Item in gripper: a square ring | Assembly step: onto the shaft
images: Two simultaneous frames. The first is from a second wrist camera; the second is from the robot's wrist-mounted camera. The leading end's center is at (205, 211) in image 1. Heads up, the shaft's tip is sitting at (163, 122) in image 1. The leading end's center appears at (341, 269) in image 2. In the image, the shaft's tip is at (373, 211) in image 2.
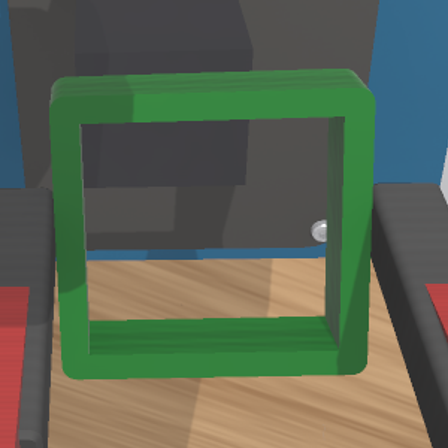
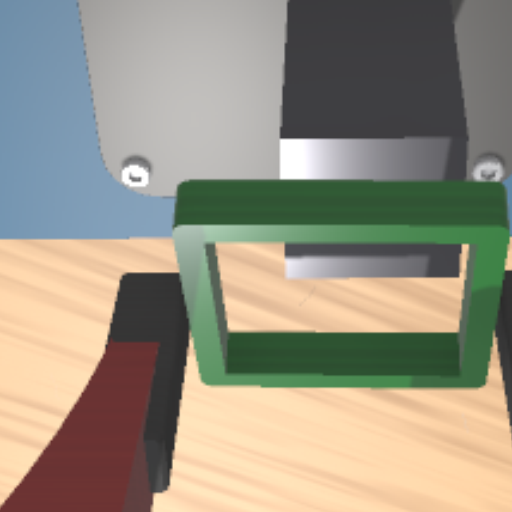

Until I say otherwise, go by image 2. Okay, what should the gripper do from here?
Tilt the square ring's back end 15 deg to the near side, pivoting on its leading end. Move the square ring 3.7 mm right and 2.4 mm to the far side. Then slide it straight on.

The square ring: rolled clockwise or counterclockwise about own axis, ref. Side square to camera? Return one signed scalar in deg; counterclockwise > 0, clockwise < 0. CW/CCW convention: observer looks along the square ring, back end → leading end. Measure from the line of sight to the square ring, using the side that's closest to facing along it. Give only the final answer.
+1

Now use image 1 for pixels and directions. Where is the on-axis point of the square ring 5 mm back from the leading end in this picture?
(211, 236)

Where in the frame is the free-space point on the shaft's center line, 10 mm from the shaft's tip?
(169, 178)

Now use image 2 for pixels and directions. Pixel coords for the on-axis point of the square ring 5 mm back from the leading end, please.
(341, 308)

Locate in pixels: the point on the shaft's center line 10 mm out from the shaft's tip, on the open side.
(375, 267)

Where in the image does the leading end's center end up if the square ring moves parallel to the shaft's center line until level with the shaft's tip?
(341, 196)

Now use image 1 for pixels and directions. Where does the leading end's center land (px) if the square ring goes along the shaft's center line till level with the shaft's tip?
(192, 135)

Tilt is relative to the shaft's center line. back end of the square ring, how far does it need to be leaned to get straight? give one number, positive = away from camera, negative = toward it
+15°

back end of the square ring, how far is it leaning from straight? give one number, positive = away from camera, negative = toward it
-15°

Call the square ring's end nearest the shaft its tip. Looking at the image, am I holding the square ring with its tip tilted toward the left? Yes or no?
Yes

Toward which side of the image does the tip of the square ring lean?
Left
